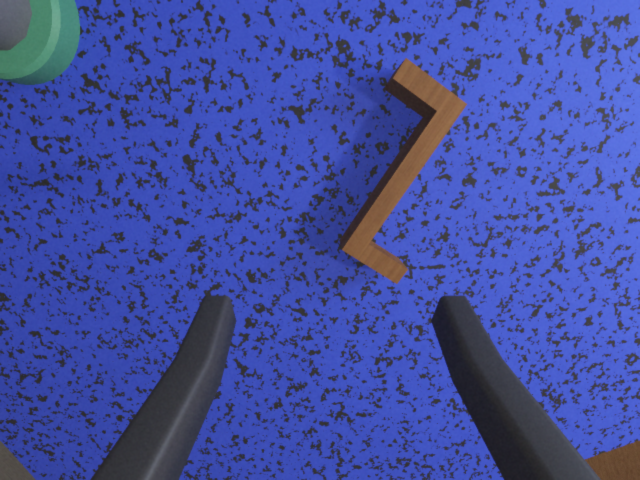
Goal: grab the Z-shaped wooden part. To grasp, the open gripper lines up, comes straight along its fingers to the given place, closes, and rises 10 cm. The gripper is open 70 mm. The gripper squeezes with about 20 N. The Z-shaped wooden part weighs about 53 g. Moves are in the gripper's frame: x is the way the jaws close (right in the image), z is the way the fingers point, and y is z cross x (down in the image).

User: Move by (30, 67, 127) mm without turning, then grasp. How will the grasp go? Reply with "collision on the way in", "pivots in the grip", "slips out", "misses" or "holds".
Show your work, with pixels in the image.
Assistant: Open fingertips: (318, 234) and (405, 234)
Their height above the table: 11 mm
Way in: clear.
The fingers overlap it by 24 mm from their tips.
Width at the pads: 38 mm
Once gripped, the pads press on it about 20° from head-on.
Weight: about 53 g
Center of mass: (396, 179)
The pads can hold that.
Answer: holds

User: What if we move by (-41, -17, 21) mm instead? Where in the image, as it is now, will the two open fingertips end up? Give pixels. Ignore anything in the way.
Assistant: (124, 232) and (317, 233)

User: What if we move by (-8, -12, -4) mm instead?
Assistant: (199, 293) and (424, 293)

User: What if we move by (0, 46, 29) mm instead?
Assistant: (260, 320) and (396, 320)
